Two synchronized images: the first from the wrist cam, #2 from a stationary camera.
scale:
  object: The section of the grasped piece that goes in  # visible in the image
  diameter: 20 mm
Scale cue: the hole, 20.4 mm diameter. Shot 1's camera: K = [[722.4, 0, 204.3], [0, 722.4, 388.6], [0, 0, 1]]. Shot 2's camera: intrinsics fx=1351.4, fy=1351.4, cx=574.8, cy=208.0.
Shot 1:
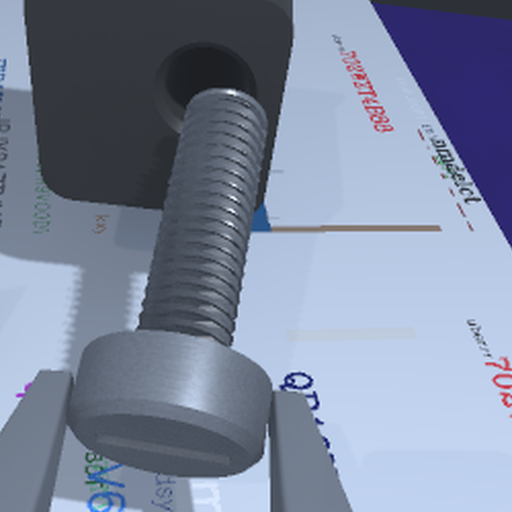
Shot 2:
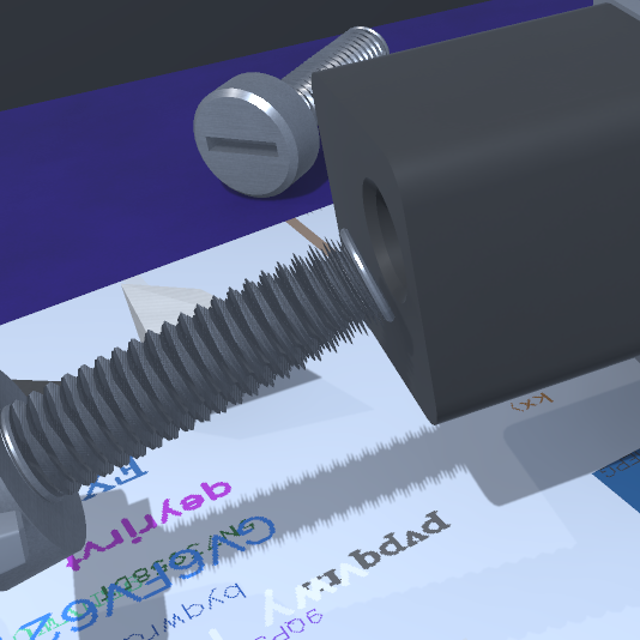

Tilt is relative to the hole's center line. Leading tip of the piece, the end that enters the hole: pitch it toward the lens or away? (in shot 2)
Away
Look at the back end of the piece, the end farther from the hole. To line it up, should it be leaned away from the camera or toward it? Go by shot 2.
Toward it
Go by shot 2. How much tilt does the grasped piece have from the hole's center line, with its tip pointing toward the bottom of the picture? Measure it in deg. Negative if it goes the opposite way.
-12
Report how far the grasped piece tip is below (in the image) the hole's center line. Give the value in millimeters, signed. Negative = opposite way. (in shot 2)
+5.1
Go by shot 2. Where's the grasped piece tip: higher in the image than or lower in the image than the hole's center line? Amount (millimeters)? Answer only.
5.1 mm lower
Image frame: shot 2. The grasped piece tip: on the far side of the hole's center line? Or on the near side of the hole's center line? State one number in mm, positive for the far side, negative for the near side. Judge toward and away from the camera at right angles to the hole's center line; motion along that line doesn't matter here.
-3.6
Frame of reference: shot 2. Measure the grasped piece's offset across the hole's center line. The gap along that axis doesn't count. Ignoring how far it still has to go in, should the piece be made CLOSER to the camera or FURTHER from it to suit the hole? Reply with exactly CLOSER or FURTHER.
FURTHER
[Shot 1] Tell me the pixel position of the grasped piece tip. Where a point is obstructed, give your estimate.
(226, 118)
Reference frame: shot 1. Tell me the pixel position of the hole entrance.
(205, 94)
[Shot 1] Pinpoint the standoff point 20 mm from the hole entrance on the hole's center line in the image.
(199, 141)
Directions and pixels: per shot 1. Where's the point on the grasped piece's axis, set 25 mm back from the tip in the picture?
(210, 204)
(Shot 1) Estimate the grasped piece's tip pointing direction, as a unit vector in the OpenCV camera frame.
[0.16, -0.91, 0.39]
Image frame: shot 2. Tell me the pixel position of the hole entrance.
(384, 240)
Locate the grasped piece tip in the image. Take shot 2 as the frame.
(371, 273)
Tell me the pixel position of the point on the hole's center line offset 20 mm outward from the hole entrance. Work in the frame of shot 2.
(279, 270)
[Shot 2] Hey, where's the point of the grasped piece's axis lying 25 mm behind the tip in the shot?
(247, 339)
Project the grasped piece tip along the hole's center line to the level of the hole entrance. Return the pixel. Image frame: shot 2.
(395, 265)
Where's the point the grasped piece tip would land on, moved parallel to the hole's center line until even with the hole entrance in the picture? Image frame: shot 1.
(227, 107)
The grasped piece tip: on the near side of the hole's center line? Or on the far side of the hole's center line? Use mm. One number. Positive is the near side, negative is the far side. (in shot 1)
-2.7
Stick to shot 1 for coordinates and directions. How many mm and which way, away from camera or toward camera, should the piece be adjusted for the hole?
2.7 mm toward the camera.
